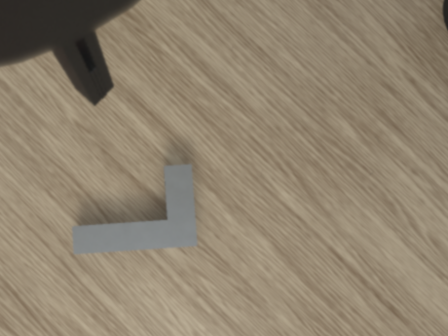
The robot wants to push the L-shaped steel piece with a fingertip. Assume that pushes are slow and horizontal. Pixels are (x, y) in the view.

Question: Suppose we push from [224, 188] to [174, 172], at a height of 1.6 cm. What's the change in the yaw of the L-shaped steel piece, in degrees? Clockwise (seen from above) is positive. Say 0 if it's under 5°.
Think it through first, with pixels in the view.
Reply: In the view, it goes mostly left.
The center of mass is at [148, 222].
The push's line passes above the center of mass.
Pushing left, above the center of mass, turns it counterclockwise.
Answer: -18
